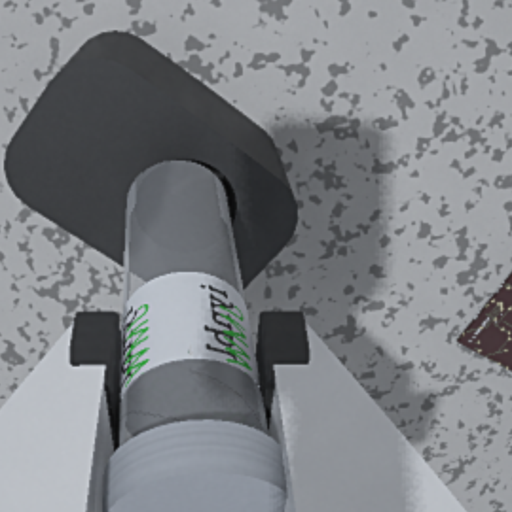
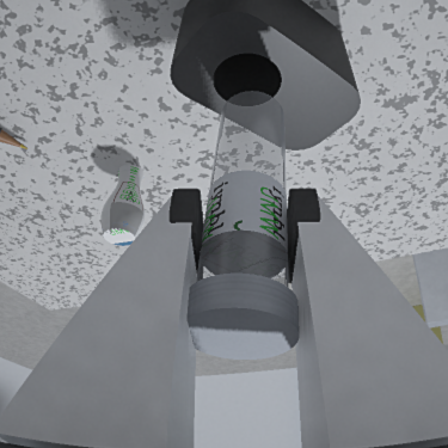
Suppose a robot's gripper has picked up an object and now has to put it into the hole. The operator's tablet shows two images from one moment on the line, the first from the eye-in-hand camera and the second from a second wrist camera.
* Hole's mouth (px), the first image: (185, 207)
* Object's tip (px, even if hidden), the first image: (176, 201)
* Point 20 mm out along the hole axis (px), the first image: (185, 246)
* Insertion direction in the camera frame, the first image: [-0.04, -0.61, 0.79]
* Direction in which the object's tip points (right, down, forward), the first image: [-0.09, -0.71, 0.70]
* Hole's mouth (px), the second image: (247, 81)
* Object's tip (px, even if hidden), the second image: (252, 115)
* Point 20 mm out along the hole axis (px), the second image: (247, 121)
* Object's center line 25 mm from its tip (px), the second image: (249, 166)
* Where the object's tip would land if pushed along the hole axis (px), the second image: (252, 94)
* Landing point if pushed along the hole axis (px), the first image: (177, 182)

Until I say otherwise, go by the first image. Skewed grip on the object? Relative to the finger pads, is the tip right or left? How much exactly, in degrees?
3 degrees left

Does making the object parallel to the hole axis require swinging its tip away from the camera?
Yes

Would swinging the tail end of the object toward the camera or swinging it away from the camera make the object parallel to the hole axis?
Toward

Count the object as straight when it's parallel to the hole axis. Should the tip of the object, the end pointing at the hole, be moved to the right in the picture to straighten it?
Yes

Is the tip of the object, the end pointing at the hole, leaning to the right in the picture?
No

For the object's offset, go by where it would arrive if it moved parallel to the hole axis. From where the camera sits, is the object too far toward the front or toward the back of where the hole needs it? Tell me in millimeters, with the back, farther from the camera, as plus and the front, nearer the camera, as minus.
-5.9 mm

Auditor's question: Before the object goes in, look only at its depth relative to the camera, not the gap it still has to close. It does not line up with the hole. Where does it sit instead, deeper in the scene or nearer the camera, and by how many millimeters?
Nearer the camera, 5.9 mm

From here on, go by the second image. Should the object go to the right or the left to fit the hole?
It should go to the left.
